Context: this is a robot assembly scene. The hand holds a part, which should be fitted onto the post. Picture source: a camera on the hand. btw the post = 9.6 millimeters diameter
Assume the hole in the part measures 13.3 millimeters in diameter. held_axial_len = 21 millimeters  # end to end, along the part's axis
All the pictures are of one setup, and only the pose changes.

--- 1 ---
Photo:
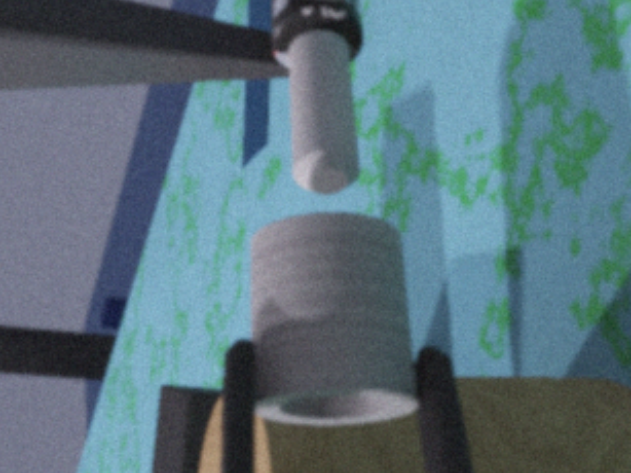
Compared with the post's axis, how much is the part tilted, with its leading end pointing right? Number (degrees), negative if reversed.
1
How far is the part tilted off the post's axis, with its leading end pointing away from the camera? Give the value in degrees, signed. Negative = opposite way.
-13
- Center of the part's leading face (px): (325, 240)
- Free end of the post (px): (327, 182)

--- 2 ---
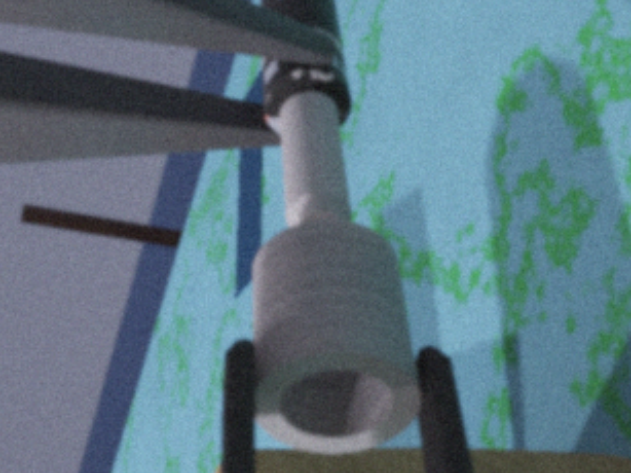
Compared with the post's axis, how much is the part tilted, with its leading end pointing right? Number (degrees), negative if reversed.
1
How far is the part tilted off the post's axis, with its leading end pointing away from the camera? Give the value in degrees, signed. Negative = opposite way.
0
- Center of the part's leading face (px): (325, 270)
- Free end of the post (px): (320, 225)

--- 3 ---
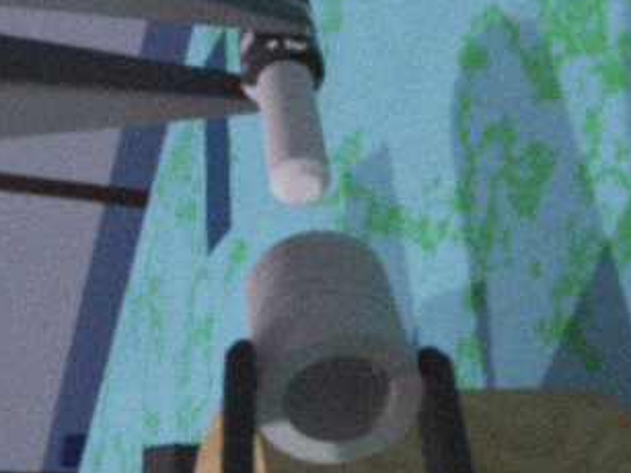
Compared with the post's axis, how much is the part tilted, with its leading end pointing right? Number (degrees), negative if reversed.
-2
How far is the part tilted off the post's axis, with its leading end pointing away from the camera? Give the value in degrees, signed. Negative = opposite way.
14
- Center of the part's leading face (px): (315, 289)
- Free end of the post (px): (302, 189)

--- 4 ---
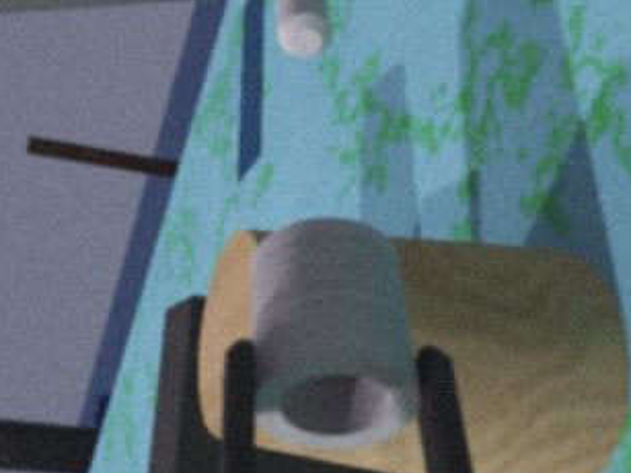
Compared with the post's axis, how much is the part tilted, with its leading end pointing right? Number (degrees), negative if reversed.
0
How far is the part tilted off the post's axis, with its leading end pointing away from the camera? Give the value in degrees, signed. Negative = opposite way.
0
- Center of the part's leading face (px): (324, 265)
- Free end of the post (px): (305, 42)

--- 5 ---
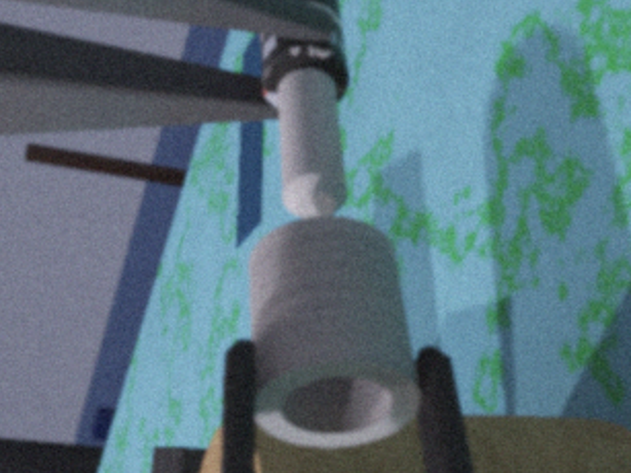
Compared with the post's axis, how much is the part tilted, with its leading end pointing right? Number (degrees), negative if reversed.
-1
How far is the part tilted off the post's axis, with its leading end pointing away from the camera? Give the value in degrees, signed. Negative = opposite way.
-3
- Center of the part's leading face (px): (322, 261)
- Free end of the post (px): (316, 205)

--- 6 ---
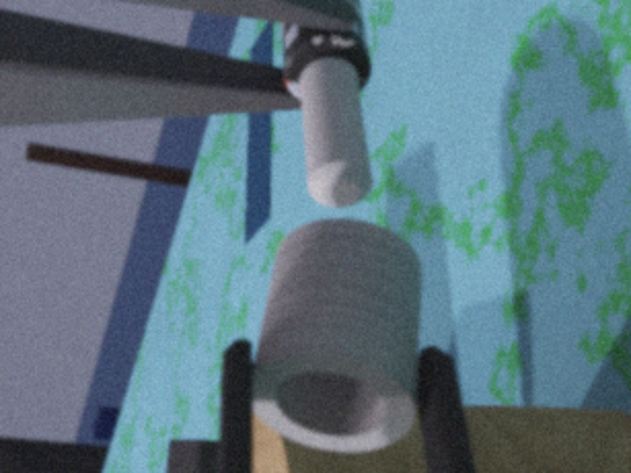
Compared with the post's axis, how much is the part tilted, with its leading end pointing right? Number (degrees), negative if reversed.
11
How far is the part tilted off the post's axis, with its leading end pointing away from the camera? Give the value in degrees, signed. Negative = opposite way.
2
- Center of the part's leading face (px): (348, 267)
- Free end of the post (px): (341, 194)

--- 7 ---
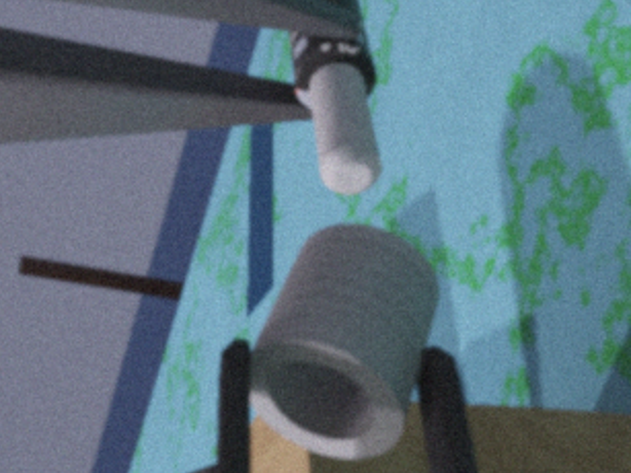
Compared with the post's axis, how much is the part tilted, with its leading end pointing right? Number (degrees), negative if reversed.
21
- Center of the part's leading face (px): (367, 278)
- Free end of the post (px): (352, 177)

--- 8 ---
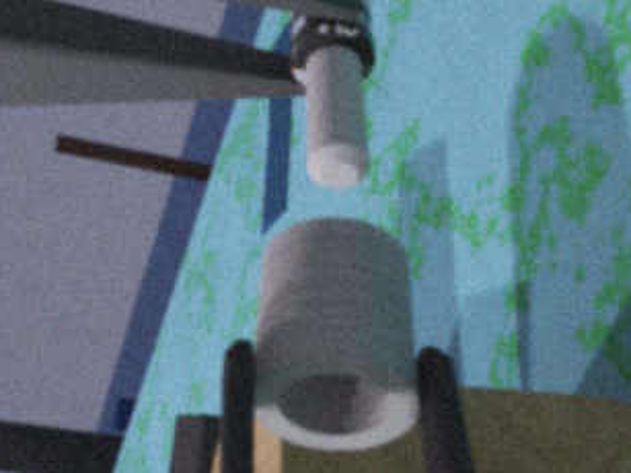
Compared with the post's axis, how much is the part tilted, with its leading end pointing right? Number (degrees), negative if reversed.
2
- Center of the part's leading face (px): (335, 265)
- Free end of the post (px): (339, 175)
